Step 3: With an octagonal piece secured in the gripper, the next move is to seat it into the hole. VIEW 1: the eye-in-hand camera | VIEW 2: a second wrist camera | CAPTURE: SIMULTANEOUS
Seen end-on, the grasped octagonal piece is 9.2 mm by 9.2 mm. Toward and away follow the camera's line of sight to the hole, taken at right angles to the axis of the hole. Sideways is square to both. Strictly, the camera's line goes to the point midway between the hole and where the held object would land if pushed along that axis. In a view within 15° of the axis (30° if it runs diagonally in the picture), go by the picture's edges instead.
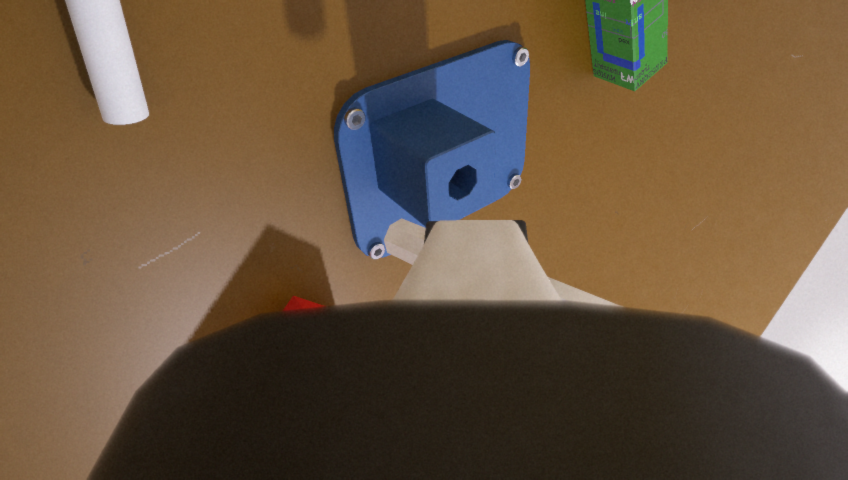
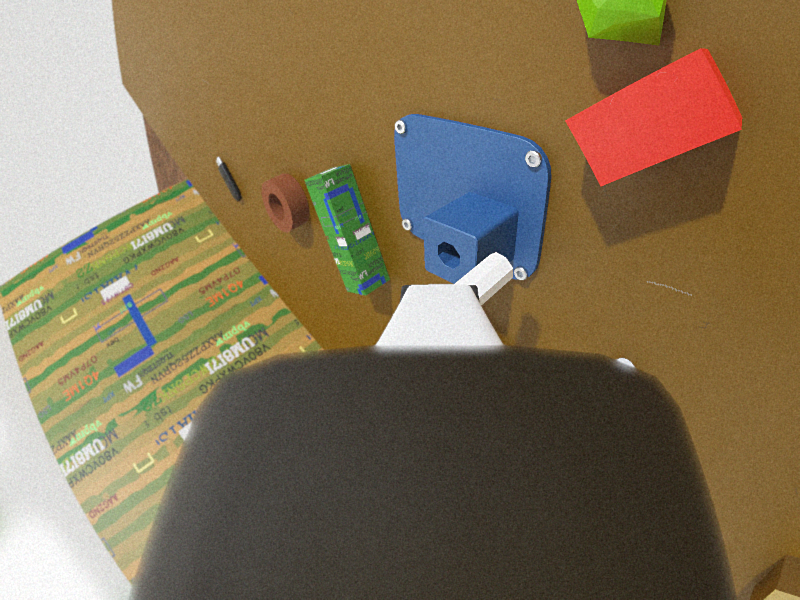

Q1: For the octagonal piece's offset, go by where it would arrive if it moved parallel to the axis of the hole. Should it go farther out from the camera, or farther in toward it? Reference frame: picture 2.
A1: Farther out from the camera, 18.4 mm.
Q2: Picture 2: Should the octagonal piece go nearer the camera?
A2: No
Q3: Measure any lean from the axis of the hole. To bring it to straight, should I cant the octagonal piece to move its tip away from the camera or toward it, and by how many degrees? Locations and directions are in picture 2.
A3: Tip away from the camera, 13°
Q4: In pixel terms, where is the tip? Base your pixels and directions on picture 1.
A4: [399, 237]
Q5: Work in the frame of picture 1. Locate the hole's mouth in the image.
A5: [463, 182]
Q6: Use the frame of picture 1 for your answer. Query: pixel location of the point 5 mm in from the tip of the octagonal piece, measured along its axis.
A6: [412, 243]
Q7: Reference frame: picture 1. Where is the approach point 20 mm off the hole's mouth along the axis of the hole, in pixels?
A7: [516, 218]
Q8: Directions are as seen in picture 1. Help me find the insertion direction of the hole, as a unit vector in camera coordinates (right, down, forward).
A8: [-0.59, -0.49, 0.65]
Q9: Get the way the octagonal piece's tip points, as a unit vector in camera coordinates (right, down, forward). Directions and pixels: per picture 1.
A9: [-0.65, -0.28, 0.70]
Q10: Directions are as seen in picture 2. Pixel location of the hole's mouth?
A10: [448, 255]
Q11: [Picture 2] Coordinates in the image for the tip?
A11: [501, 266]
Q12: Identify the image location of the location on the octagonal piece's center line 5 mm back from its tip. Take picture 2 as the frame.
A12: [490, 275]
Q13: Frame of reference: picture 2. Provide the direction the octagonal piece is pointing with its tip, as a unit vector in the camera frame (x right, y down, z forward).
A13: [0.75, -0.58, 0.32]
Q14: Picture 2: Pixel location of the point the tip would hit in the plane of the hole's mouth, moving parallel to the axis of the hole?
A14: [503, 264]
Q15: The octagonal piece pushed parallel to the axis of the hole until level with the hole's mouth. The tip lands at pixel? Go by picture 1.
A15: [396, 235]
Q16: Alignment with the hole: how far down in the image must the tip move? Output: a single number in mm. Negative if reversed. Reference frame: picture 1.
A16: -20.9
